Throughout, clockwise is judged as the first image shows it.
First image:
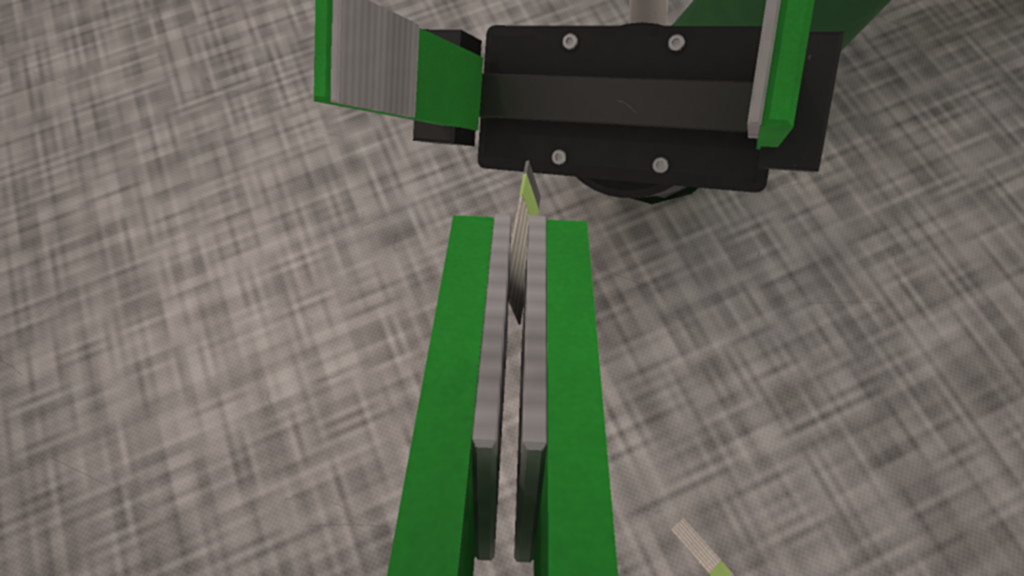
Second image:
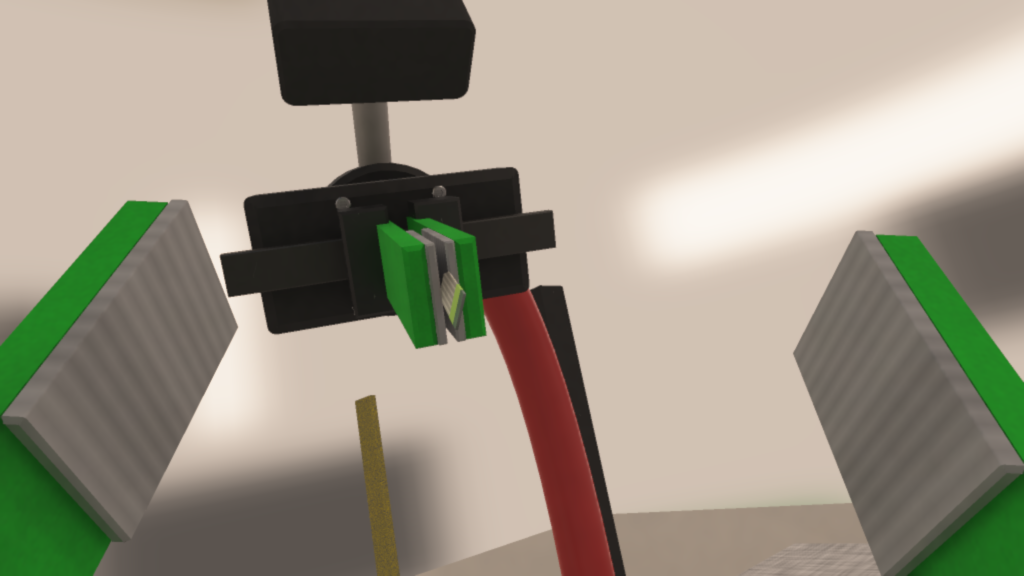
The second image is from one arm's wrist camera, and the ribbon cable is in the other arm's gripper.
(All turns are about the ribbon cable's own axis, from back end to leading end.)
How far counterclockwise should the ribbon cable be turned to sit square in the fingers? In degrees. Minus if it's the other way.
-19
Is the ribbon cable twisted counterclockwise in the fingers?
Yes
